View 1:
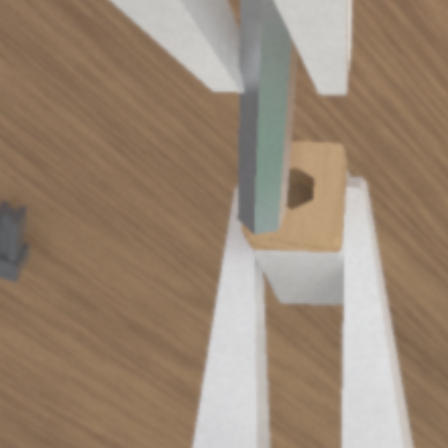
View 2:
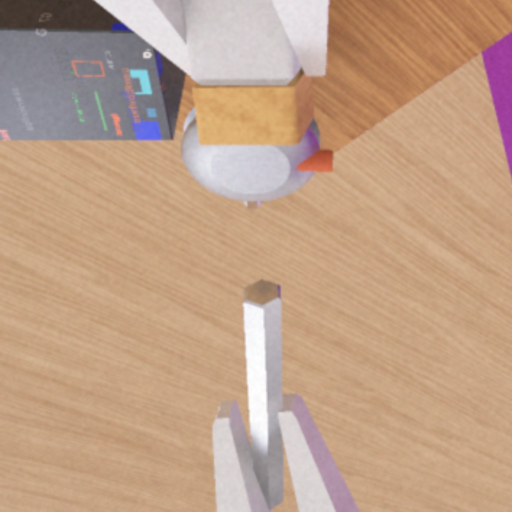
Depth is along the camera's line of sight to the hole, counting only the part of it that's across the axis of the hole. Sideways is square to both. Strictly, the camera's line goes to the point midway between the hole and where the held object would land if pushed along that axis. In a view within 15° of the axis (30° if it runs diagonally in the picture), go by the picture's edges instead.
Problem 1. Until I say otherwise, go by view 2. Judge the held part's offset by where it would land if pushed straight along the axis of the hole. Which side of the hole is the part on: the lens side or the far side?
the lens side
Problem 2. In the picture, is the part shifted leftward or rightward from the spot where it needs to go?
It's shifted leftward.
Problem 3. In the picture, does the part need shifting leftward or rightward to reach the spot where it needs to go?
It needs shifting rightward.
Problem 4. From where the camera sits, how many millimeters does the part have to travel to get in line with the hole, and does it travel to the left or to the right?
2 mm, to the right
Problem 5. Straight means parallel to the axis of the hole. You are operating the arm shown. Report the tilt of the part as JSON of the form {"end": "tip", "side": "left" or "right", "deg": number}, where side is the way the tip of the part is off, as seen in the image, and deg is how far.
{"end": "tip", "side": "right", "deg": 2.8}
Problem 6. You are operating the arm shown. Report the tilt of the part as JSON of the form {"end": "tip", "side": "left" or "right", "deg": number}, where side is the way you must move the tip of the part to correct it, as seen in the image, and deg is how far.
{"end": "tip", "side": "left", "deg": 2.8}
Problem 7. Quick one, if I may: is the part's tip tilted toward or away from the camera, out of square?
Toward
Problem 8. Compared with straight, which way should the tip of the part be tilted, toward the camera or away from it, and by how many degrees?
Away from the camera, 17.7°
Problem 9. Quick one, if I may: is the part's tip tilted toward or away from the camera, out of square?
Toward
